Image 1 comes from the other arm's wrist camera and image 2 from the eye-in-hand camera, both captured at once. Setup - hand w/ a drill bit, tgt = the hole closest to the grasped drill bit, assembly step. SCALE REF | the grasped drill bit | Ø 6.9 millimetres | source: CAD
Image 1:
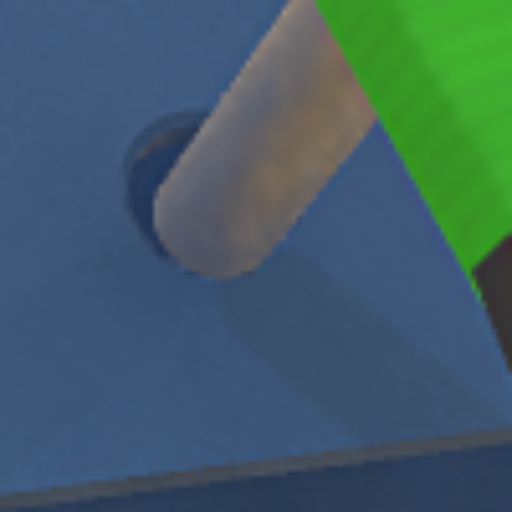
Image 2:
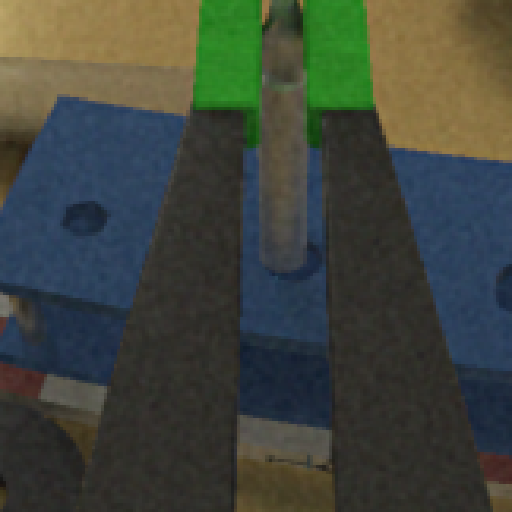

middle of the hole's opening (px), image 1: x=209, y=193
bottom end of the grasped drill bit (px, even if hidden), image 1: x=210, y=224
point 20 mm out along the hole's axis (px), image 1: x=308, y=58
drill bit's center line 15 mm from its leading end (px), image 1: x=285, y=126
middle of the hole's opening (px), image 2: x=294, y=256
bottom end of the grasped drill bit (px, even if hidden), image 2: x=283, y=258
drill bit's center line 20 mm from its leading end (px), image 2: x=282, y=172
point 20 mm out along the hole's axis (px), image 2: x=295, y=172
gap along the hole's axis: 2.3 mm
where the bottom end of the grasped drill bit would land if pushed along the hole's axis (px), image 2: x=283, y=267
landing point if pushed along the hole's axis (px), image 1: x=200, y=238
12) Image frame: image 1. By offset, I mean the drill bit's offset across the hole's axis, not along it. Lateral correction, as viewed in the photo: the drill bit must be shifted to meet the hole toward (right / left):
Right
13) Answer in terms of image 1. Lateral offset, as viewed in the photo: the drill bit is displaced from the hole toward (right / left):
Left
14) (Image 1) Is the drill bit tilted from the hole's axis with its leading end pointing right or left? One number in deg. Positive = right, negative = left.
0
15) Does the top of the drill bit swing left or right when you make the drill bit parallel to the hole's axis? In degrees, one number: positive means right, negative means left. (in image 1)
0
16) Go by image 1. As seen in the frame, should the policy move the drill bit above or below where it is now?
Above
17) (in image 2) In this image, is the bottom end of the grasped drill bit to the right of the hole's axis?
no
